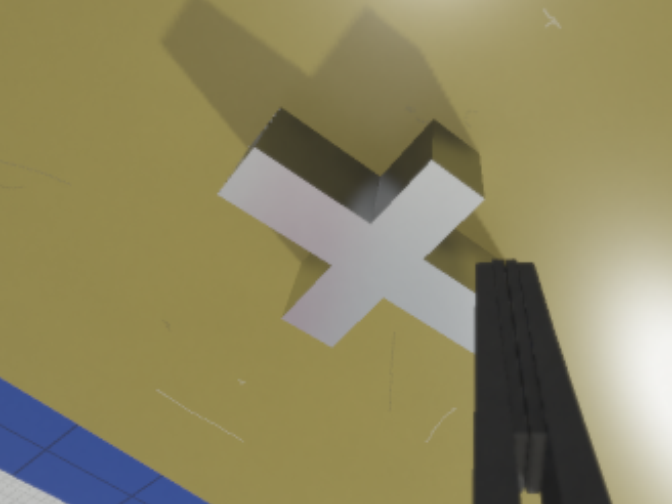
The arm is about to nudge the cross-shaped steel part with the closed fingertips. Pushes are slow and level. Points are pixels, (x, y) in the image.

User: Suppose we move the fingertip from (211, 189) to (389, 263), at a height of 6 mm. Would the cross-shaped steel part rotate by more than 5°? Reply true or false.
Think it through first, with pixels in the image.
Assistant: In the image, it goes mostly right.
The center of mass is at (381, 234). Projected to the push's height, it's at (383, 223).
The push's line passes below the center of mass.
Pushing right, below the center of mass, turns it counterclockwise.
Answer: true
